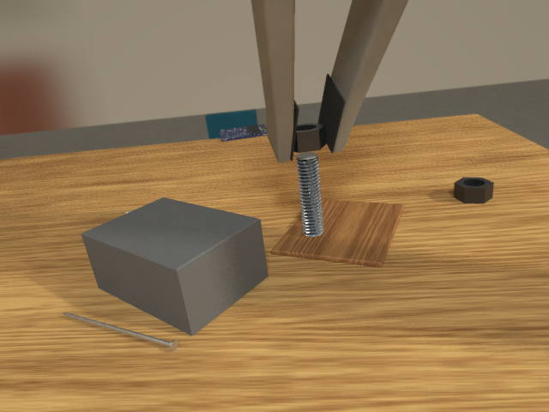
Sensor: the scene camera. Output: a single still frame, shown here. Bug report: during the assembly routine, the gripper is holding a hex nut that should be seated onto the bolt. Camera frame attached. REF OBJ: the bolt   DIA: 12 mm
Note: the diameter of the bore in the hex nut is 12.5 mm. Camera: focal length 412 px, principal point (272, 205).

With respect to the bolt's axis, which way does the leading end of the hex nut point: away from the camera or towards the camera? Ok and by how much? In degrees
0 deg
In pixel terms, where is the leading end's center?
(306, 147)
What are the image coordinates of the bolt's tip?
(306, 154)
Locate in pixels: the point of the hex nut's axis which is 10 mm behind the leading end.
(304, 128)
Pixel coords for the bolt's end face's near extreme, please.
(307, 157)
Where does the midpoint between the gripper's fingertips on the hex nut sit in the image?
(305, 142)
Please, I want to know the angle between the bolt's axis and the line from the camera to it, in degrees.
74
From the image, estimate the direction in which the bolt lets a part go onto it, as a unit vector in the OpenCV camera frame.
[0.11, 0.92, 0.38]
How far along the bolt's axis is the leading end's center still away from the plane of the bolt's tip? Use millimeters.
4.2 mm
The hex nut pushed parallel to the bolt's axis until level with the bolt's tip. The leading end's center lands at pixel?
(306, 154)
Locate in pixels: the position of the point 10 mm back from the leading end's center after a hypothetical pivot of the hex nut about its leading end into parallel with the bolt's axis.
(304, 128)
